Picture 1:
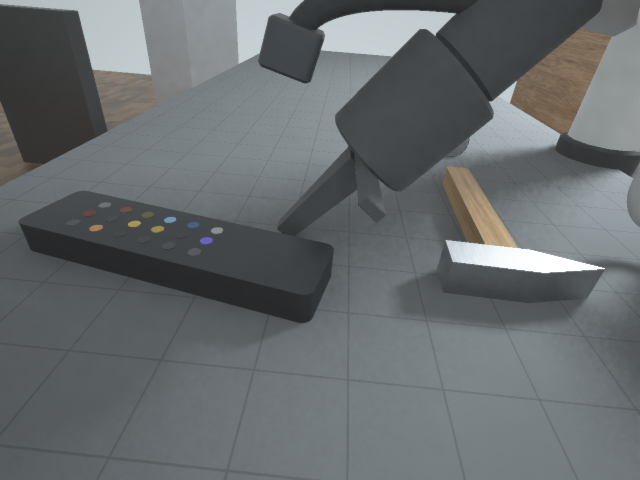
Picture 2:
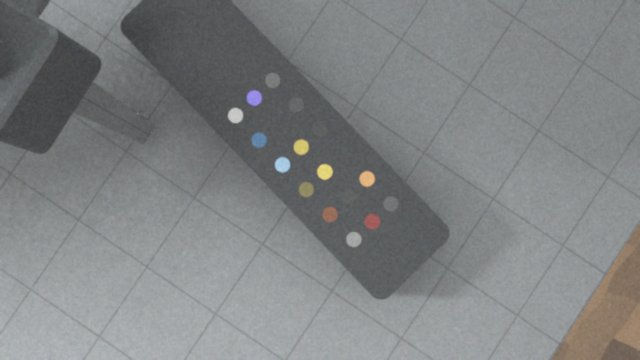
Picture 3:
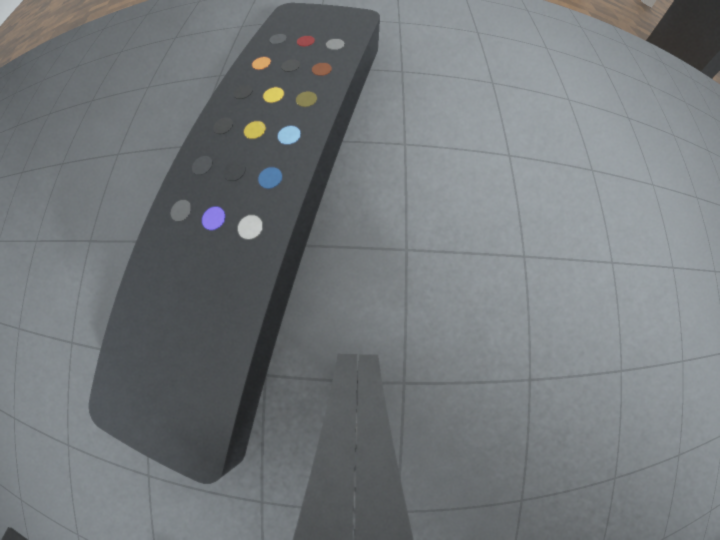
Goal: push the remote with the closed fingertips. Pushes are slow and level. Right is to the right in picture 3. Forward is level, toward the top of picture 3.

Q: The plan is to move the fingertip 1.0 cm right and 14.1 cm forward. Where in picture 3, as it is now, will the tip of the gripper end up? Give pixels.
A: [380, 35]

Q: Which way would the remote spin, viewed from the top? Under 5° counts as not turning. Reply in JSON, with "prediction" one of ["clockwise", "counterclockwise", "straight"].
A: {"prediction": "straight"}
